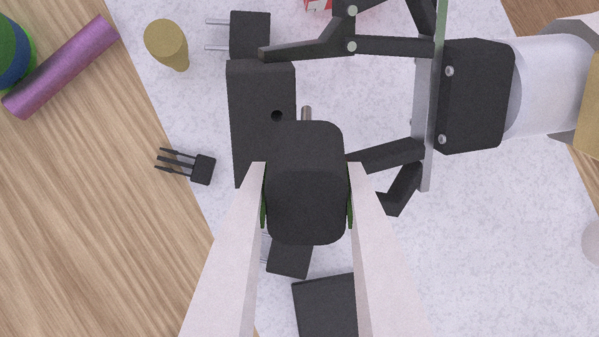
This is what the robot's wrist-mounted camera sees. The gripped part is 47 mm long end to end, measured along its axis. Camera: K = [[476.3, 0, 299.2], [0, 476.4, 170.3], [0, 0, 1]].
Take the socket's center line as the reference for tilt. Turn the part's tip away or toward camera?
away
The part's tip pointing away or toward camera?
toward
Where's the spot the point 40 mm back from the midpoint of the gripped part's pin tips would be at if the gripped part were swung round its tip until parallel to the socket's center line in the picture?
(323, 170)
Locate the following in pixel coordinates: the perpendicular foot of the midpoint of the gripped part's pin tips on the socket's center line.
(280, 149)
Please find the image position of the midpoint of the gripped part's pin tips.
(306, 130)
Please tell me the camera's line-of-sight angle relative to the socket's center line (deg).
20°
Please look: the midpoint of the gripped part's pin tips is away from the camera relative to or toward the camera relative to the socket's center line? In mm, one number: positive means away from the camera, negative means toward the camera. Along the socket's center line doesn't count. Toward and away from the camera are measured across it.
-4.2
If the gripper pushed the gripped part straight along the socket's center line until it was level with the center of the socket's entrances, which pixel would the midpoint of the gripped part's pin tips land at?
(301, 119)
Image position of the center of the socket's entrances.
(277, 137)
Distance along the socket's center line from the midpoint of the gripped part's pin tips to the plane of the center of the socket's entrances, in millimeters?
14.4 mm
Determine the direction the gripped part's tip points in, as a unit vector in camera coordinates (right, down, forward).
[0.01, -0.61, 0.79]
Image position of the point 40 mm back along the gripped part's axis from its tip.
(306, 196)
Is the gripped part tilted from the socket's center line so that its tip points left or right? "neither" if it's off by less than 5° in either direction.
Right
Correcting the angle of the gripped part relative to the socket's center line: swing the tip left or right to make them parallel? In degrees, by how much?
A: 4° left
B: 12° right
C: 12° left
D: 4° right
C
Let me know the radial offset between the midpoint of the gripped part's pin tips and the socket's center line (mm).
12.8 mm
